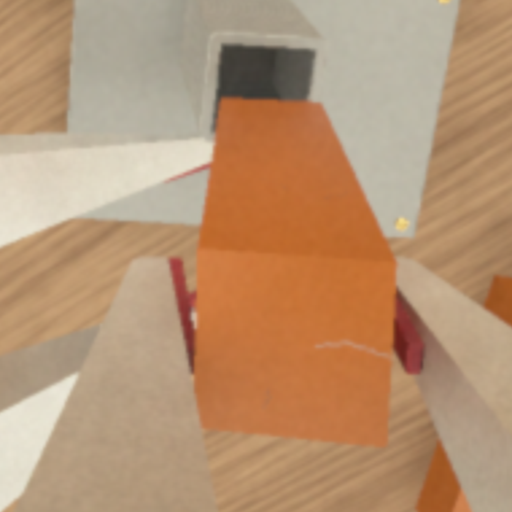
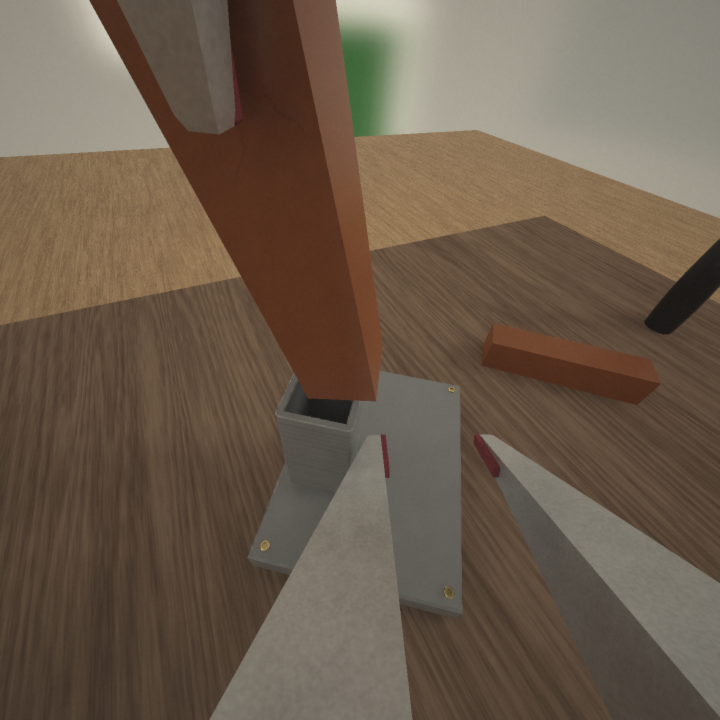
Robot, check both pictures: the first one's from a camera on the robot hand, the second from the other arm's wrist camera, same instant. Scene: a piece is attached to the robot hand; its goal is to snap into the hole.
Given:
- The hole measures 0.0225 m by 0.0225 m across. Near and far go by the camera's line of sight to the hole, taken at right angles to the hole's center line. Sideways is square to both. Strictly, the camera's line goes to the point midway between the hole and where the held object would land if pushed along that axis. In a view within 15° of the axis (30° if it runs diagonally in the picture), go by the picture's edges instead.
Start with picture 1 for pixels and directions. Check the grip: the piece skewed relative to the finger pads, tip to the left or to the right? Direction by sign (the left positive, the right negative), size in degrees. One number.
-9

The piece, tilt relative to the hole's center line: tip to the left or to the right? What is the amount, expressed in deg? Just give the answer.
right, 4°

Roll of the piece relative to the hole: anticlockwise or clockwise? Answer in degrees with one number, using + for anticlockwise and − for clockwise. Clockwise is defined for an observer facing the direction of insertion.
4

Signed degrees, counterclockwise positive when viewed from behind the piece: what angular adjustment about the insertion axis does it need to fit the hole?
-4

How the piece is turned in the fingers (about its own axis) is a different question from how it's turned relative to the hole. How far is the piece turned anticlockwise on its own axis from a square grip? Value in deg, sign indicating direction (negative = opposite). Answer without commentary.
-1

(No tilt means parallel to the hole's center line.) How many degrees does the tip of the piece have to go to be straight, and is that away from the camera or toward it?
14°, toward the camera

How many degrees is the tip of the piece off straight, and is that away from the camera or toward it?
14°, away from the camera

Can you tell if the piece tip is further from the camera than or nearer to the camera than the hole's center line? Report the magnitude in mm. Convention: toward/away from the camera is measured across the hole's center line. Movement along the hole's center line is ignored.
further, 7 mm

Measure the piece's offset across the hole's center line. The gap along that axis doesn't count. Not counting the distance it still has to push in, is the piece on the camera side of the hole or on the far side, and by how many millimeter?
On the far side, 7 mm.
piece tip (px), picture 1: (269, 148)
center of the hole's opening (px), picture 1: (263, 91)
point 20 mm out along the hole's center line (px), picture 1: (279, 123)
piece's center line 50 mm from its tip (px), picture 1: (276, 214)
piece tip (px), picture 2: (346, 370)
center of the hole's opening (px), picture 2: (323, 392)
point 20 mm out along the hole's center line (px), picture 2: (322, 354)
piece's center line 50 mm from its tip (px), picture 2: (306, 241)
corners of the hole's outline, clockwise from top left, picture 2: (304, 365), (359, 375), (346, 423), (284, 410)
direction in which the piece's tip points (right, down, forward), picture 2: [0.14, 0.58, 0.80]
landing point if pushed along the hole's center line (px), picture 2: (345, 397)
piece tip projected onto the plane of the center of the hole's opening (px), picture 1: (257, 123)
